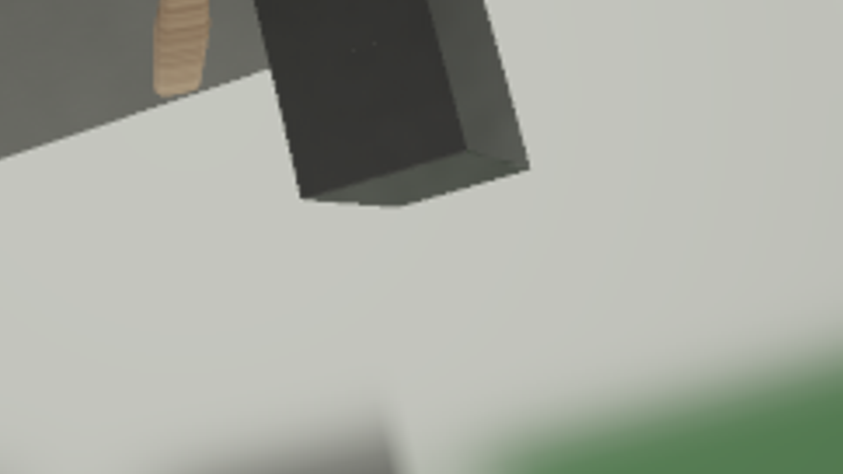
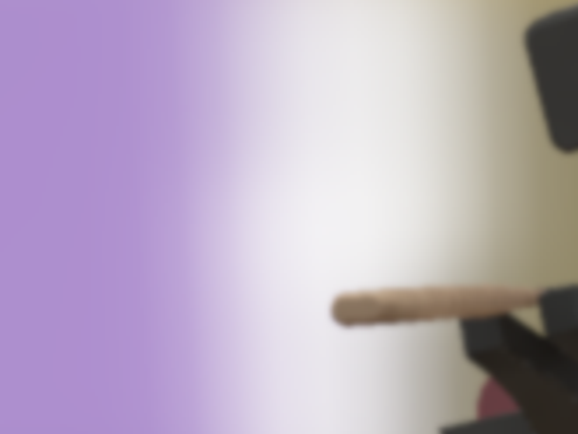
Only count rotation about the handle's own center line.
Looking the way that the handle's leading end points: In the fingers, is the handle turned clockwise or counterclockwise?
counterclockwise
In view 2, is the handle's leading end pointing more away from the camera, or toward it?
toward
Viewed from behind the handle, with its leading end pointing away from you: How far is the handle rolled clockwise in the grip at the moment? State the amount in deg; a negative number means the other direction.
-8
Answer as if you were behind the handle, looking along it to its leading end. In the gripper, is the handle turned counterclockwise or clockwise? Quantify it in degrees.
8° counterclockwise
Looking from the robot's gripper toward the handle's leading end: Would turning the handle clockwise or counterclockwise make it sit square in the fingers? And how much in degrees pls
8° clockwise
